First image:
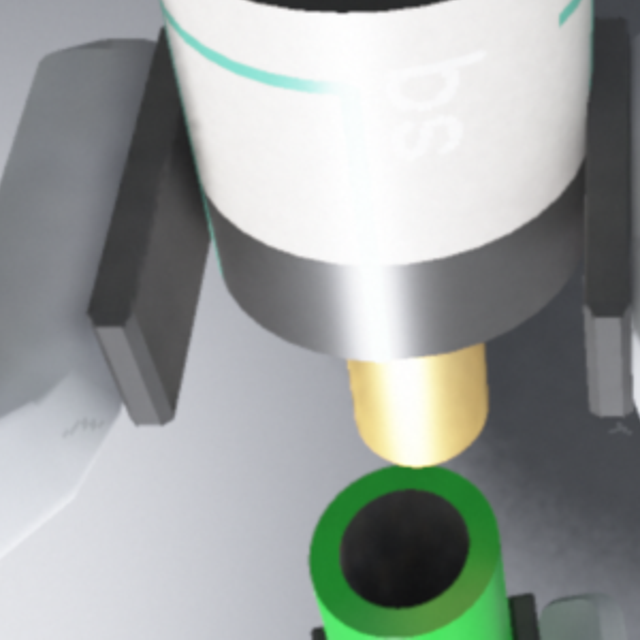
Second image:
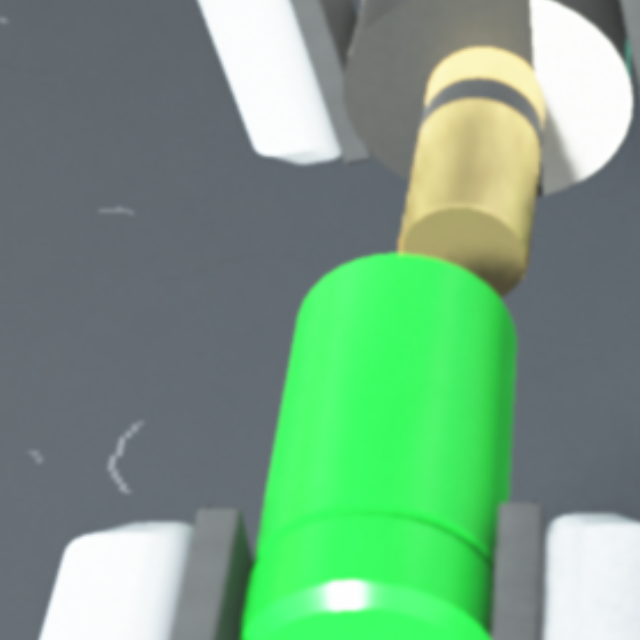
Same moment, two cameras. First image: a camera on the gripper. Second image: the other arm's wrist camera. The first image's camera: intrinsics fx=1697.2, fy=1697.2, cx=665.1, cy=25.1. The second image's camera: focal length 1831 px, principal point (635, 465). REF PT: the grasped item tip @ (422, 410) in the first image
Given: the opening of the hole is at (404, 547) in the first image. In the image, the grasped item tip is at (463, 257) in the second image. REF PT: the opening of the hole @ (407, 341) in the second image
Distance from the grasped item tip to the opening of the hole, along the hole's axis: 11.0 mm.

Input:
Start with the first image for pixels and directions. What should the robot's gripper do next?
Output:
Tilt the grasped item's tail end 2.2° to the left, pivoting on its tip. Move the grasped item 3 mm to the left and 3 mm toward the viewer. Then guide it straight in.
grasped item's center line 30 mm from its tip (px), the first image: (388, 61)
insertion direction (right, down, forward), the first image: [-0.01, 0.70, 0.71]
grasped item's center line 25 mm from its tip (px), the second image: (495, 40)
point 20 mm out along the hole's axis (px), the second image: (431, 134)
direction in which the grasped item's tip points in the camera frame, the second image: [-0.02, 0.69, -0.72]
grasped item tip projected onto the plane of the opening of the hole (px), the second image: (453, 378)
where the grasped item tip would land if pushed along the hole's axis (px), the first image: (437, 502)
